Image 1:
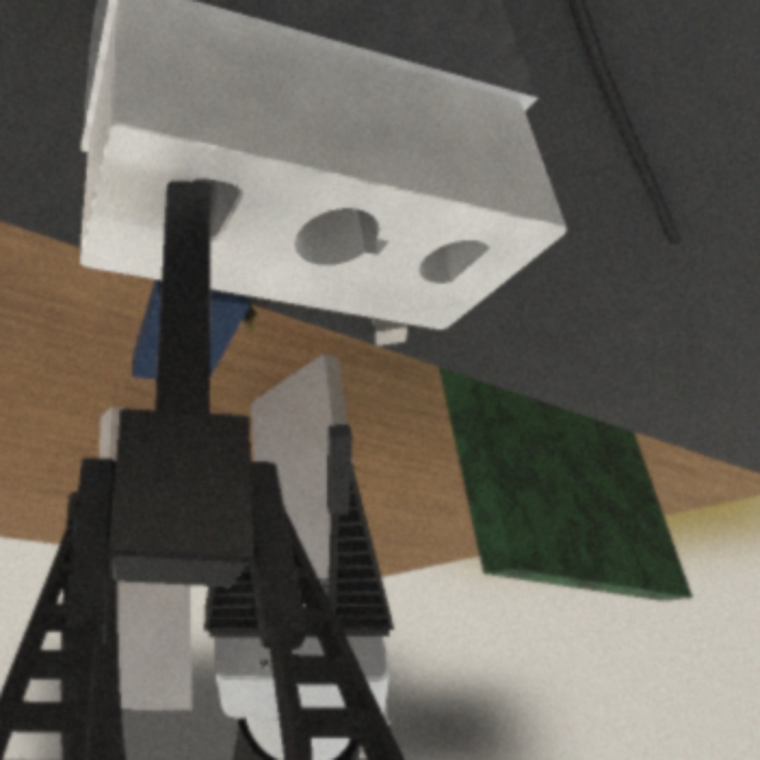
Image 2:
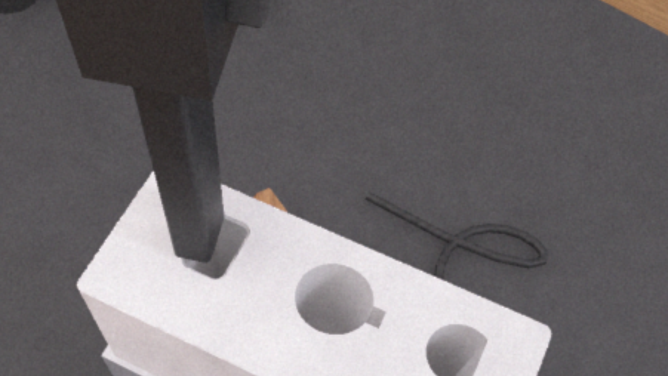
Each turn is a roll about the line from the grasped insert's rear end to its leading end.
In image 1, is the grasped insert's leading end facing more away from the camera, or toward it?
away
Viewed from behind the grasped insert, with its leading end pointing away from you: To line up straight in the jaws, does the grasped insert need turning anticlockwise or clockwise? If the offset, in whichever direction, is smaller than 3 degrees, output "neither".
neither
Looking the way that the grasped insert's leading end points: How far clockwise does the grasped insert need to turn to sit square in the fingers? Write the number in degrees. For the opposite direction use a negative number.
0
